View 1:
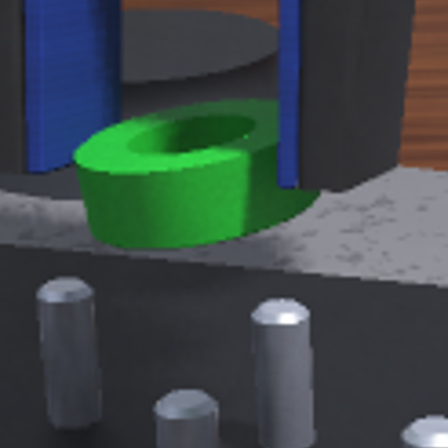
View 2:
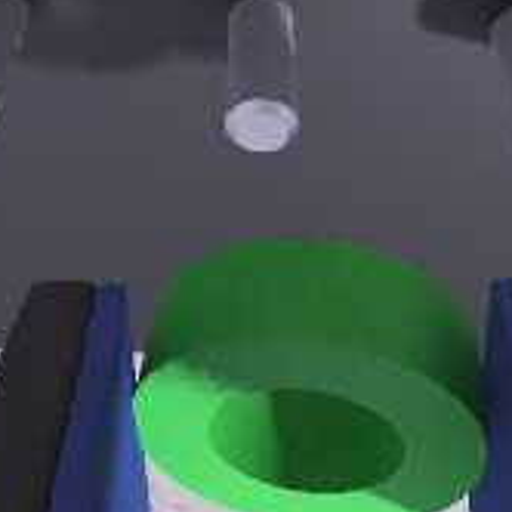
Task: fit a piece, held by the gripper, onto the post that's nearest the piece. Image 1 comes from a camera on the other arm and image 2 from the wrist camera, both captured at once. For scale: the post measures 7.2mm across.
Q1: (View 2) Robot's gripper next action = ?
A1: Swing the piece's back end 7° to the right, pivoting on its leading end. Move the piece 4 mm to the left. Then push it straight on.
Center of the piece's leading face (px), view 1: (206, 210)
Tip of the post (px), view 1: (185, 398)
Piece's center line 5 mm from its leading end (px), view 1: (197, 166)
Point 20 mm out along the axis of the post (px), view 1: (174, 234)
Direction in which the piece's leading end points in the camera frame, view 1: [0.14, 0.91, 0.39]
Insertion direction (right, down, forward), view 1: [0.02, 0.91, 0.41]
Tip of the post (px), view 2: (261, 133)
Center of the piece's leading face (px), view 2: (314, 340)
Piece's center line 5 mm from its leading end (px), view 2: (309, 397)
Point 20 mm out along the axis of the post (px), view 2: (262, 302)
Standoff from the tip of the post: 23 mm
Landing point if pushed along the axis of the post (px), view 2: (303, 136)
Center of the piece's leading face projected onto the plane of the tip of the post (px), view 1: (218, 403)
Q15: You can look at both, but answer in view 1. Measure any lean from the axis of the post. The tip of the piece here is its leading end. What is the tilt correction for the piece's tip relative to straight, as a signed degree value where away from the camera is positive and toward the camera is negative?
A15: +2°
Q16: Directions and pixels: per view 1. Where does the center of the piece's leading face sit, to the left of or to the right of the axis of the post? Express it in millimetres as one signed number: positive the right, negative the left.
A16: 4
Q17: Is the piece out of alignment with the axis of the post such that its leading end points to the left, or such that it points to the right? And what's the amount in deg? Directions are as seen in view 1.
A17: Right, 7°
